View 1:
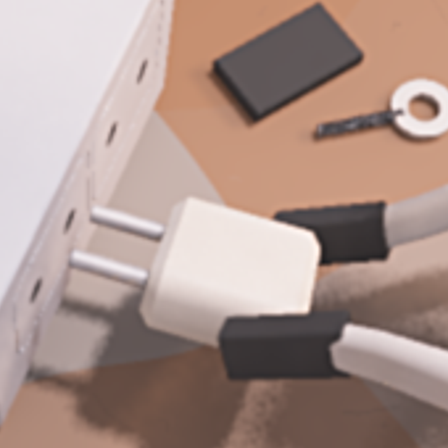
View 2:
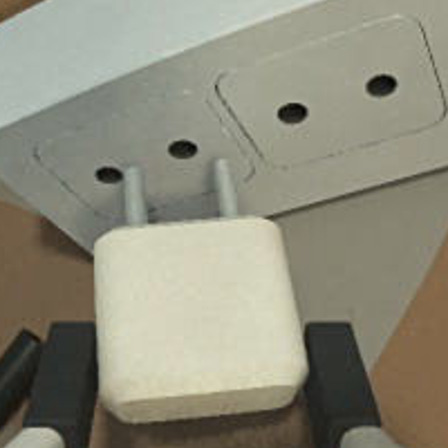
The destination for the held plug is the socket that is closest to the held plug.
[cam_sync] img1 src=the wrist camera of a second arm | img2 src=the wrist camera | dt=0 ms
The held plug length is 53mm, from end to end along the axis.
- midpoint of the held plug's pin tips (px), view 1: x=81, y=234
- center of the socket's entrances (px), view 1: x=52, y=255
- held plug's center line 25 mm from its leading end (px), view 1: x=185, y=265
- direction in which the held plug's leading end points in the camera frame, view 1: [-0.95, -0.29, 0.08]
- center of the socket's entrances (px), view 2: x=144, y=162
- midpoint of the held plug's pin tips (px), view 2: x=177, y=167
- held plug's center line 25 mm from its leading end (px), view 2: x=189, y=266
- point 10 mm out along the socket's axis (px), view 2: x=143, y=199
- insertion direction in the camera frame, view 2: [0.00, -0.85, 0.52]
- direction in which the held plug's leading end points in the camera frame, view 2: [-0.11, -0.84, 0.53]
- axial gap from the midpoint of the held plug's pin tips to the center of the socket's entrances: 3.7 mm
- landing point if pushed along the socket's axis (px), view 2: x=177, y=154
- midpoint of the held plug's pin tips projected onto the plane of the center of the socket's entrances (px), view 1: x=66, y=229
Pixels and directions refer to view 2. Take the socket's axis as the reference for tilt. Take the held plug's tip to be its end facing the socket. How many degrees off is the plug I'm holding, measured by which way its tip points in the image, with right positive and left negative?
-6°
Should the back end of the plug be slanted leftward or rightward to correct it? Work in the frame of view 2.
It should be slanted leftward.
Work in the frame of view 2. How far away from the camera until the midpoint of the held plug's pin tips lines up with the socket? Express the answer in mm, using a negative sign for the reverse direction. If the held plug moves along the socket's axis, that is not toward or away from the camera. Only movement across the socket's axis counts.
3.4
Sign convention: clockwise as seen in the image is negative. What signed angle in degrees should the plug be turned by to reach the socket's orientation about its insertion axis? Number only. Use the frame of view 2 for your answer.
28
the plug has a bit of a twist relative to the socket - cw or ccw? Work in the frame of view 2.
cw
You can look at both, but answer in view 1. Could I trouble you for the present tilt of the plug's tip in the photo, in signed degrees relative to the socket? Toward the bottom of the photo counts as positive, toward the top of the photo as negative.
+5°
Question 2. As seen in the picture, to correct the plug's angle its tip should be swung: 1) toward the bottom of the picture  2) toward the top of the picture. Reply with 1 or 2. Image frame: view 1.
2
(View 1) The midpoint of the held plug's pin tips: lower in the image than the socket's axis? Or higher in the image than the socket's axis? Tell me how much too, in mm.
6.7 mm higher
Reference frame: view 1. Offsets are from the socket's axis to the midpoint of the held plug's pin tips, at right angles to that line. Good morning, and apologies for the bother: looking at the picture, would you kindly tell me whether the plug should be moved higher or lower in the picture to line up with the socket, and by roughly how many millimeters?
Lower, by 6.7 mm
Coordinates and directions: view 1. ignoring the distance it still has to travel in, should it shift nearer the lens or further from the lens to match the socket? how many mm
nearer the lens, 4.1 mm
